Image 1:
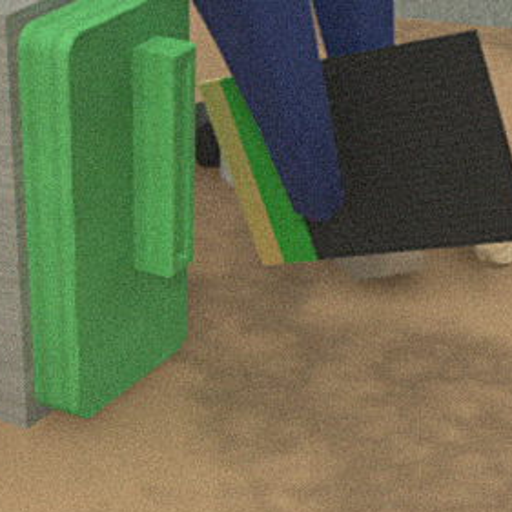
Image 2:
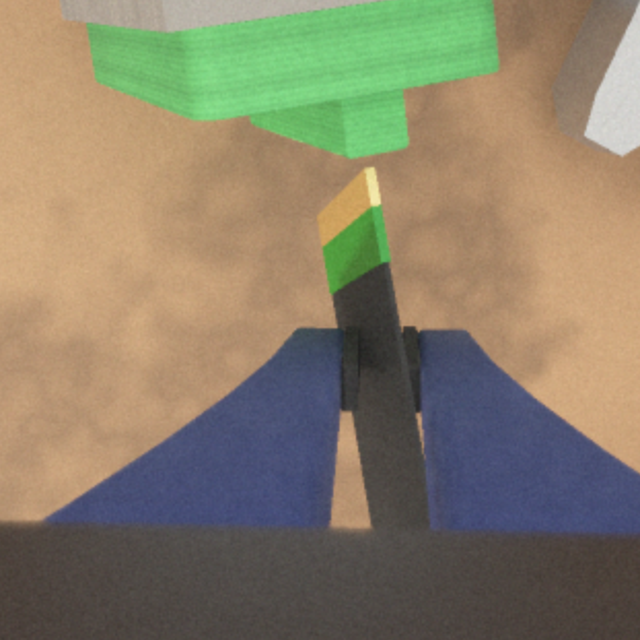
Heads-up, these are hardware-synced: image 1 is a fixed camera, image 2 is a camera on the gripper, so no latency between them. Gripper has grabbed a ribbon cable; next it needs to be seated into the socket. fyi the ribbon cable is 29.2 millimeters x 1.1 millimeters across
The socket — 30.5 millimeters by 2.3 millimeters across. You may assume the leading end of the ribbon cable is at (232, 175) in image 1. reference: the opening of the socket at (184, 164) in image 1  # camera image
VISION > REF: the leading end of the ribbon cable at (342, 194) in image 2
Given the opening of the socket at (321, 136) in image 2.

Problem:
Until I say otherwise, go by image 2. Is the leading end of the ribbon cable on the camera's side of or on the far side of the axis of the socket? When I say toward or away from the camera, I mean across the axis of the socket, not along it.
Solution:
far side
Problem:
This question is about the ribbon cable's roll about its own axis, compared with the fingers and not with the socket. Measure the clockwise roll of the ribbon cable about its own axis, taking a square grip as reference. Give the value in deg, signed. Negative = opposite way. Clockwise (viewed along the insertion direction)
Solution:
12.9
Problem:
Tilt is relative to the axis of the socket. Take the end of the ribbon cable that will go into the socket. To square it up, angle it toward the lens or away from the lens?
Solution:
Toward the lens
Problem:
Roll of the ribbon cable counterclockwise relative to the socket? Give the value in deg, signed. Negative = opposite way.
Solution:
6.1
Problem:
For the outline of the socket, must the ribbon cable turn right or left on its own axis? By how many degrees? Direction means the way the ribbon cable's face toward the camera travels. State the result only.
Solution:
right, 6.1°
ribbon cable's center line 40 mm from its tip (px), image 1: (471, 142)
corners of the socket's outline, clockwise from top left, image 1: (180, 66), (189, 62), (187, 255), (179, 260)
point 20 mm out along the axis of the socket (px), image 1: (303, 192)
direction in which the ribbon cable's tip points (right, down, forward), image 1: [-0.73, -0.02, 0.68]
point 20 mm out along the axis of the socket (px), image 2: (343, 304)
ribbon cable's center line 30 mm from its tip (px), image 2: (388, 454)
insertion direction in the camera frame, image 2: [-0.13, -0.97, -0.21]
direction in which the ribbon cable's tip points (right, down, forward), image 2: [-0.16, -0.98, 0.15]
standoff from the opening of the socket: 7.2 mm
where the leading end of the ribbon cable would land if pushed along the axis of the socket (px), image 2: (335, 132)
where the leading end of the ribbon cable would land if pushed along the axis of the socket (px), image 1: (191, 165)
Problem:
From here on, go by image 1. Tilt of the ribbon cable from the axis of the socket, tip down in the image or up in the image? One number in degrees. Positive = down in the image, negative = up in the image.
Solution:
16.4
